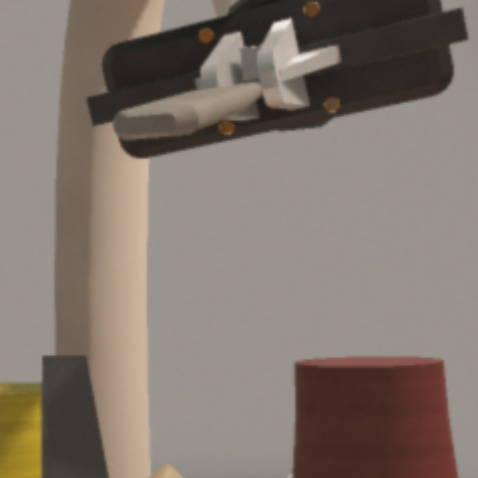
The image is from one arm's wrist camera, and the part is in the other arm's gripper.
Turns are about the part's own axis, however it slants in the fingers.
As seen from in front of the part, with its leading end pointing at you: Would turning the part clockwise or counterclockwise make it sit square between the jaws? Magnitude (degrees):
Counterclockwise, 7 degrees
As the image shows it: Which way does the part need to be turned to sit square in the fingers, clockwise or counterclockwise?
Counterclockwise
